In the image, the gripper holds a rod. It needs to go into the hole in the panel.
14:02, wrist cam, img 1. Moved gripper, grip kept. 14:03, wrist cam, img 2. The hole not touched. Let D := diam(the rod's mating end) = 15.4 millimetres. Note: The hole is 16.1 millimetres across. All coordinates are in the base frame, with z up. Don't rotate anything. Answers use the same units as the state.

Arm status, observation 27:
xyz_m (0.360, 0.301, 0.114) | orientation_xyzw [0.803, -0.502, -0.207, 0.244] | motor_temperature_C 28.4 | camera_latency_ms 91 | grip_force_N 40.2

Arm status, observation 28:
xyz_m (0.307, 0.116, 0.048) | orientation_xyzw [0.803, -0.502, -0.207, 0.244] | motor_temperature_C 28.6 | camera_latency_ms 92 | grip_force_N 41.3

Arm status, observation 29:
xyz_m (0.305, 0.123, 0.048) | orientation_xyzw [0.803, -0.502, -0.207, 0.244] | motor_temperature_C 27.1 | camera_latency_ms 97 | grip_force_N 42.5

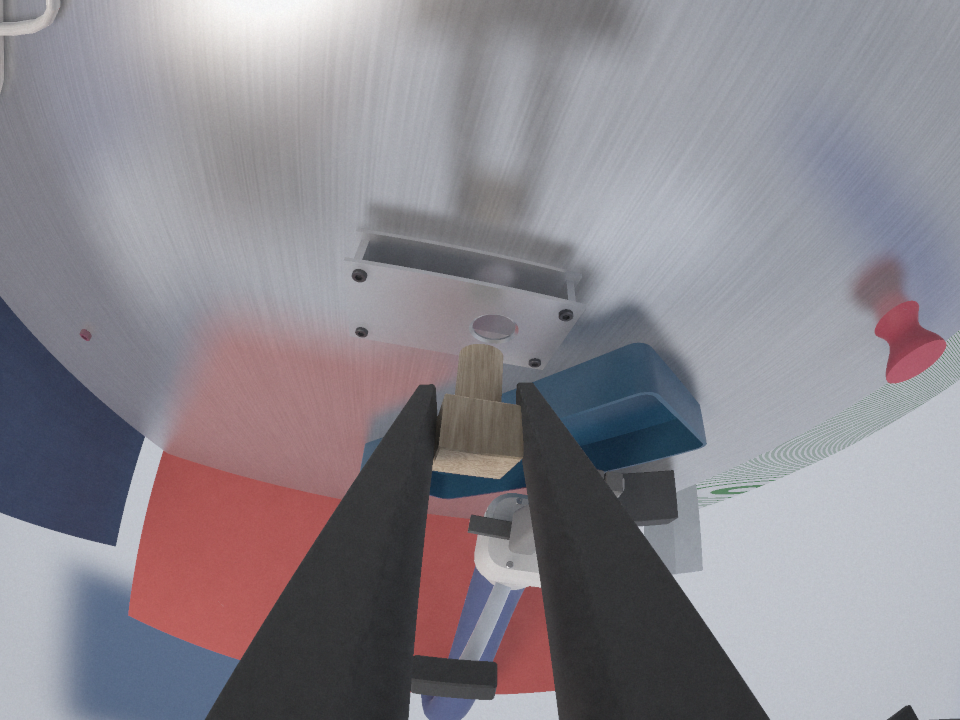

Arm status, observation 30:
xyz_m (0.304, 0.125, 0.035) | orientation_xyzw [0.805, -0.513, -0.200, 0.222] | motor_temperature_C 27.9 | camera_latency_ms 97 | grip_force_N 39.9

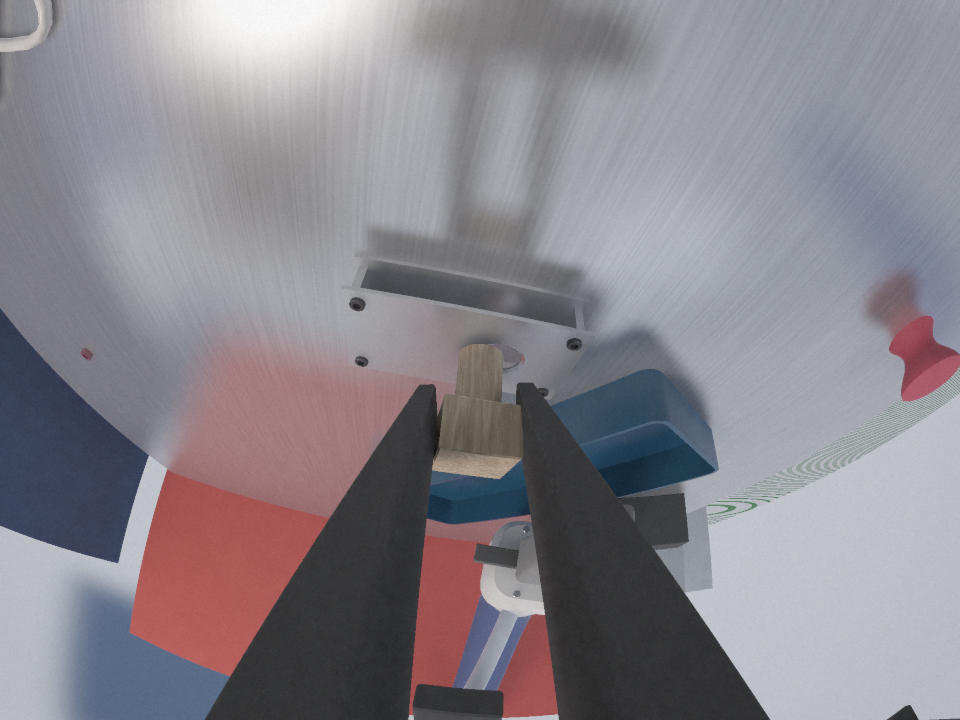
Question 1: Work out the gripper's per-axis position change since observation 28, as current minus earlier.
(-0.003, 0.009, -0.013)
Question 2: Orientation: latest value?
[0.805, -0.513, -0.200, 0.222]
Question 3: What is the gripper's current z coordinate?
0.035
